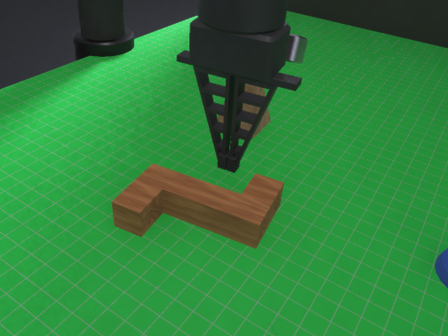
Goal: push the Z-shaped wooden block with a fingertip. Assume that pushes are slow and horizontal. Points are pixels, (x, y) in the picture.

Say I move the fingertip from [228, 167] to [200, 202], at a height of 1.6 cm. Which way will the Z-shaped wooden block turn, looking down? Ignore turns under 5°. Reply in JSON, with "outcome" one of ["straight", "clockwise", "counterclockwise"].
{"outcome": "straight"}
